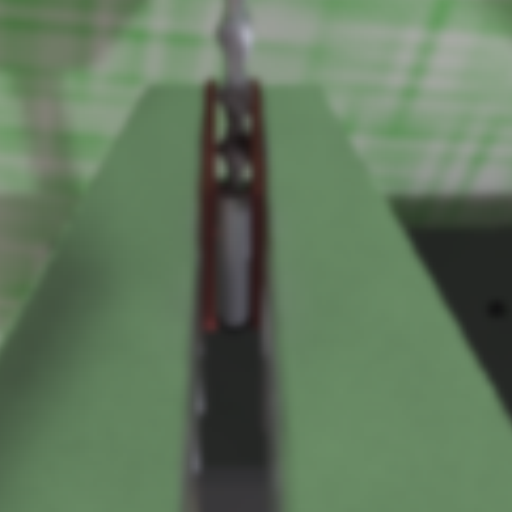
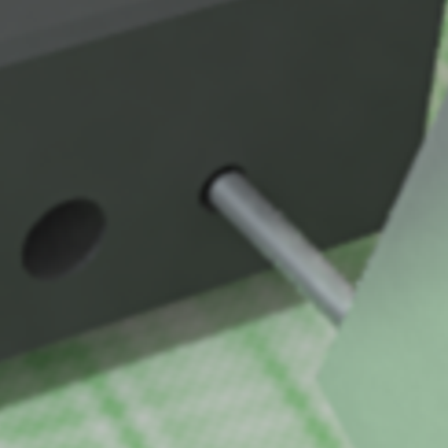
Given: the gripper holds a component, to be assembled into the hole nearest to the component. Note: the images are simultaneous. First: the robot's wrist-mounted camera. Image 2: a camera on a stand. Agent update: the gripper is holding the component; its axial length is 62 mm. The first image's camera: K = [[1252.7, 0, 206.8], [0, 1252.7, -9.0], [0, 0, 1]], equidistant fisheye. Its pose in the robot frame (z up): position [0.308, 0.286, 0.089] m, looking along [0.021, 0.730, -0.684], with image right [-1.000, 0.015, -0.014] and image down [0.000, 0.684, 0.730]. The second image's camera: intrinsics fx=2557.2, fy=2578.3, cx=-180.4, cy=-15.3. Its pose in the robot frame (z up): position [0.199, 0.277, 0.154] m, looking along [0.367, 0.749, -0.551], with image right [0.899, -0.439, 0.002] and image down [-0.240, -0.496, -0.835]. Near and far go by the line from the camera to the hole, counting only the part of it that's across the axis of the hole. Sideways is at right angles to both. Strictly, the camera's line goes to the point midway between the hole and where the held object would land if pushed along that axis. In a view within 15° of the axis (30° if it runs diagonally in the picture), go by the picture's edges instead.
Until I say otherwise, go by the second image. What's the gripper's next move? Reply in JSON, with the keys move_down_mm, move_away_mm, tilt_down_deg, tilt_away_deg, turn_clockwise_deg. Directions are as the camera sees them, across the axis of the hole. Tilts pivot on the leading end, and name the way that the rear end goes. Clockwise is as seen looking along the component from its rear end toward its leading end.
{"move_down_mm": 0.2, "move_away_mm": 0.1, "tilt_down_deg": 0, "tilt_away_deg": 0, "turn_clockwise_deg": 0}
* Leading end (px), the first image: [233, 315]
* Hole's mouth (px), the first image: [233, 313]
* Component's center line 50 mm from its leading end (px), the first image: [233, 40]
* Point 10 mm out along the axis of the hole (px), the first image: [234, 271]
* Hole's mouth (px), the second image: [222, 188]
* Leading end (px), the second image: [225, 187]
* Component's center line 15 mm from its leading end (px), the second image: [327, 289]
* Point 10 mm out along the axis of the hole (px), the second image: [289, 255]
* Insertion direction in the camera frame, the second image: [-0.44, -0.50, 0.75]
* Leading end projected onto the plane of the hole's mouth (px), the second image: [224, 186]
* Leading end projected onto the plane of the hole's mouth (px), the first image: [233, 315]
